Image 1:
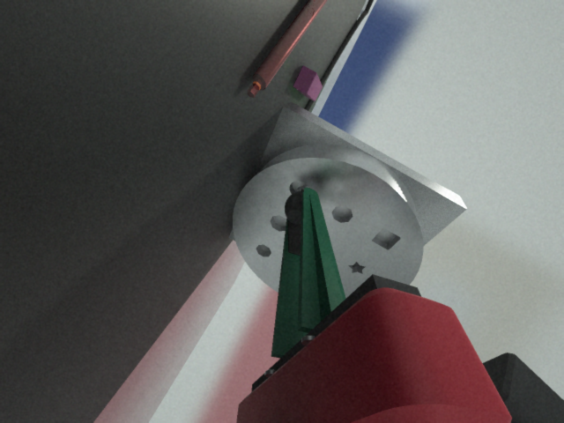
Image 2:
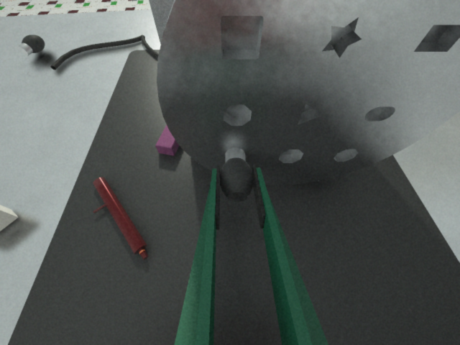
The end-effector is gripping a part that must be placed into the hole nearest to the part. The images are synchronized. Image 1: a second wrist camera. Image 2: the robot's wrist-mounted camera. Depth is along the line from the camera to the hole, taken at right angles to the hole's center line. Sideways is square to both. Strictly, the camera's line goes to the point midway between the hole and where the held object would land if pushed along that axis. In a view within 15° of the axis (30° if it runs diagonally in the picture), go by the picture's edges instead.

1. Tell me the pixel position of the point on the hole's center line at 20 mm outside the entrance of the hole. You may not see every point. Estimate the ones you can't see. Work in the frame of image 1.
[291, 202]
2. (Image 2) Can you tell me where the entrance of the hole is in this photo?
[235, 157]
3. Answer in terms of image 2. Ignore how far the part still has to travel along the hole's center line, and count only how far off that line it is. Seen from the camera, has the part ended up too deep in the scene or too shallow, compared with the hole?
Too shallow
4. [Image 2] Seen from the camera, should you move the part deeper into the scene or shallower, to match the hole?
Deeper
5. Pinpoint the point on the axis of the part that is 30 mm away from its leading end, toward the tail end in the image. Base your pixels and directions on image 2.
[237, 195]
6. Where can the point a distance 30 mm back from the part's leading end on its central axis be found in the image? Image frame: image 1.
[296, 216]
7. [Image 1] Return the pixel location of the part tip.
[304, 192]
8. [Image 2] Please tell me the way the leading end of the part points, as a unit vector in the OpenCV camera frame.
[-0.03, -0.79, 0.61]
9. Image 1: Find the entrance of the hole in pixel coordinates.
[298, 189]
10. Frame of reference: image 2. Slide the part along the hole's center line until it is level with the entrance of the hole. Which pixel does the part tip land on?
[235, 153]
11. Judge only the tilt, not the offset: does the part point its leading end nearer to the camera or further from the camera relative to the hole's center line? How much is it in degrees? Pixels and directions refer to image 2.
Further, 4 degrees
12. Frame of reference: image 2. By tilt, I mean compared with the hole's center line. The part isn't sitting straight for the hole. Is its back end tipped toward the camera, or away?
Toward
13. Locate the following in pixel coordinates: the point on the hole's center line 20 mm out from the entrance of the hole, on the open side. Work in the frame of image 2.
[236, 184]
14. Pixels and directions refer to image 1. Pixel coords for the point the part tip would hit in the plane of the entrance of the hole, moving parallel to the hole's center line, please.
[304, 192]
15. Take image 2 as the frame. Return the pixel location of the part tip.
[235, 153]
